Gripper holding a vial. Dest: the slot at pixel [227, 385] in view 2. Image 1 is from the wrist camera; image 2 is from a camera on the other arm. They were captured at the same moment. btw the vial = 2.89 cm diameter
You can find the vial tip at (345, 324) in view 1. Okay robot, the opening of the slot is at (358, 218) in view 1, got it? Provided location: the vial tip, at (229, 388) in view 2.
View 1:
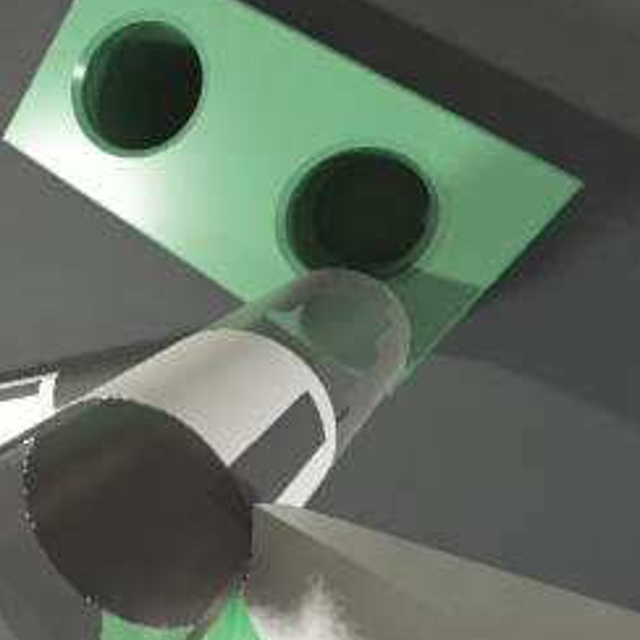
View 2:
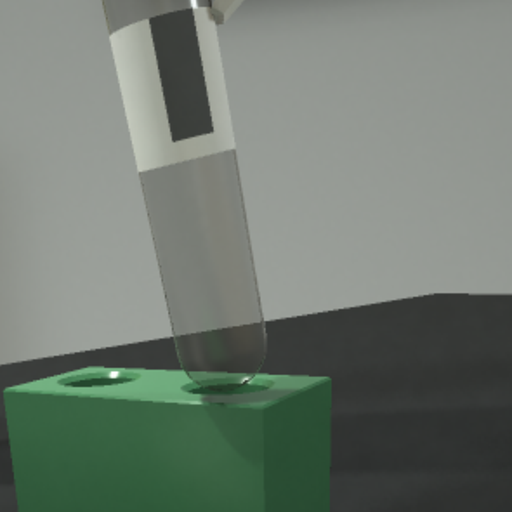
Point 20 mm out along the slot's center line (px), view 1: (352, 220)
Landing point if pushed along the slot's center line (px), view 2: (229, 397)
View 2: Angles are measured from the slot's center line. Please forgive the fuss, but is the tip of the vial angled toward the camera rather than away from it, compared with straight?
No
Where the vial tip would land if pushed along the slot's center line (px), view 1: (346, 322)
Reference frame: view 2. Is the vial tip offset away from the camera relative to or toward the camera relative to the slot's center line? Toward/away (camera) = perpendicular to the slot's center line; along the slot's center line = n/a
Toward
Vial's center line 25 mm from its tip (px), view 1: (313, 352)
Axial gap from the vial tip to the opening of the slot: 3 mm
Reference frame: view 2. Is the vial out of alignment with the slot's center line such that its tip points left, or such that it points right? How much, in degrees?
9° right
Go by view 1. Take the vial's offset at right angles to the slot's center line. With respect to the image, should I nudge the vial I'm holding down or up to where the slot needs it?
up
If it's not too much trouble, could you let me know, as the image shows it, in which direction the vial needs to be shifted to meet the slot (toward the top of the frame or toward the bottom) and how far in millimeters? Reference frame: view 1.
Toward the top of the frame, 23 mm
